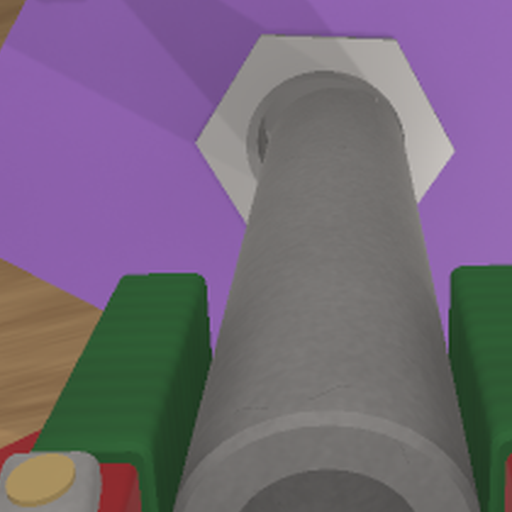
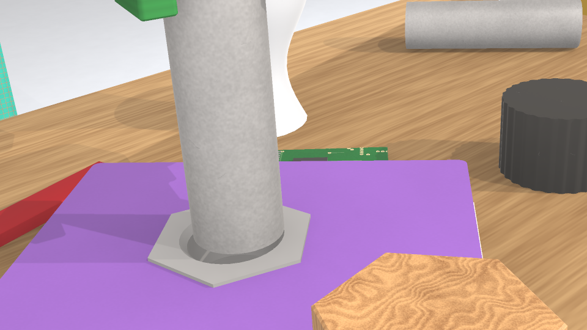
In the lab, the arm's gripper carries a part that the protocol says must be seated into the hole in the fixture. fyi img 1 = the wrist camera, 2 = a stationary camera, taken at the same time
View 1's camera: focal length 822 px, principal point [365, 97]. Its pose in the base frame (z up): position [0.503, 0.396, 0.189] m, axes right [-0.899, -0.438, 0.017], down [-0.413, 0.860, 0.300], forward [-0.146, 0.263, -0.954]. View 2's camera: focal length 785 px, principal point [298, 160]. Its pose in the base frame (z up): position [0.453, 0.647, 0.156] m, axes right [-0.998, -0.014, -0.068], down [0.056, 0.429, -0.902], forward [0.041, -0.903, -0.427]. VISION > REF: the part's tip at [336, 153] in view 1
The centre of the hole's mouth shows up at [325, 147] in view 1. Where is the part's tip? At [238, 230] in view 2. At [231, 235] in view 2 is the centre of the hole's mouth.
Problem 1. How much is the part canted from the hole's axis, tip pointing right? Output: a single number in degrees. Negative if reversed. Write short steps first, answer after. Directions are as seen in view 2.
Tip at [238, 230]
50 mm back along its center line: [220, 65]
If it were straight, that would be at [219, 66]
The difference has a component of 0.9 px right
At about 3.79 px/mm, that's 0.9 / 3.79 = 0.2 mm
Its tail end leans asin(0.2 / 50) = 0° that way
So: 0
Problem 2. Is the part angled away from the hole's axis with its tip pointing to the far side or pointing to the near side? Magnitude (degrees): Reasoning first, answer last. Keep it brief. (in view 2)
Tip at [238, 230]
50 mm back along its center line: [220, 65]
If it were straight, that would be at [219, 66]
The difference has a component of 0.8 px to the far side
At about 1.18 px/mm, that's 0.8 / 1.18 = 0.7 mm
Its tail end leans asin(0.7 / 50) = 1° that way, so its tip points to the near side
So: 1° to the near side
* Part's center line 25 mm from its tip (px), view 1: [335, 208]
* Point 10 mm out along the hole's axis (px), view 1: [324, 166]
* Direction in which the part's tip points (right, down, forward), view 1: [-0.03, -0.29, 0.96]
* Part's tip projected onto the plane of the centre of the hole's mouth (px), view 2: [239, 234]
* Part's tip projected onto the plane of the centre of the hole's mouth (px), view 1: [336, 151]
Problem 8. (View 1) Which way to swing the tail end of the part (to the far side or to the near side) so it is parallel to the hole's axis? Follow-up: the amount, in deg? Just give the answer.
1° to the far side
